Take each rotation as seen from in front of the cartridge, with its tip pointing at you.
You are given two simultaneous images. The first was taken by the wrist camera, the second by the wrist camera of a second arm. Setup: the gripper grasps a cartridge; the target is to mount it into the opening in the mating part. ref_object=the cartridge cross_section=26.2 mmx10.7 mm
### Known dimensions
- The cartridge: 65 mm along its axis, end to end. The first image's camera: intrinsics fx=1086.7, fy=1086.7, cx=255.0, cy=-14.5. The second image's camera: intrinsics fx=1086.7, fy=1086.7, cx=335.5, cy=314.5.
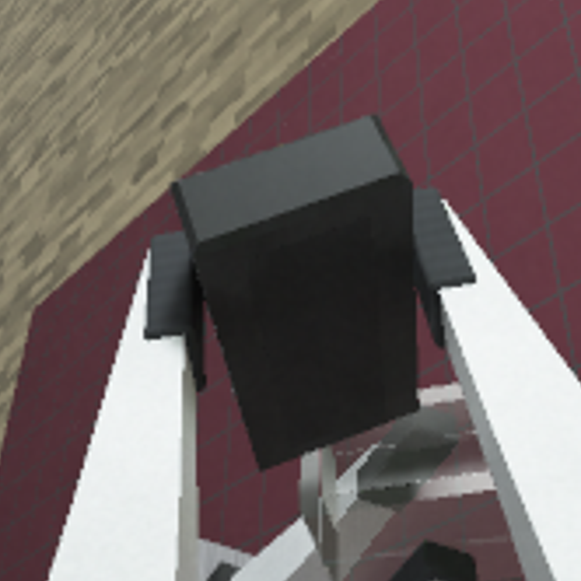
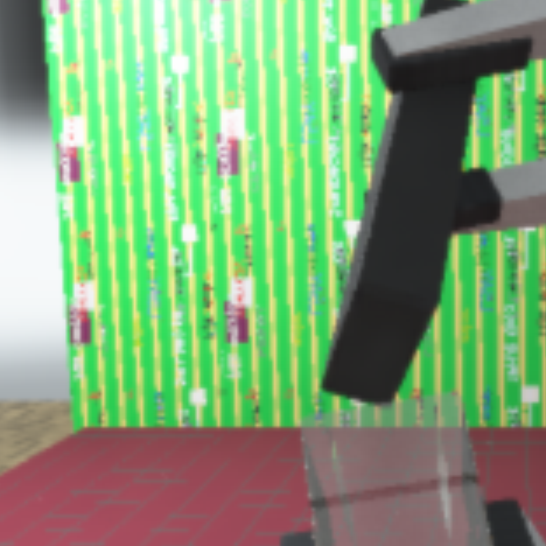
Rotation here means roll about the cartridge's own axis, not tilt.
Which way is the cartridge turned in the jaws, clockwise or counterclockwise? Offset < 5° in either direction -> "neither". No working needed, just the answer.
Clockwise

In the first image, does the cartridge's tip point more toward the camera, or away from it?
Away
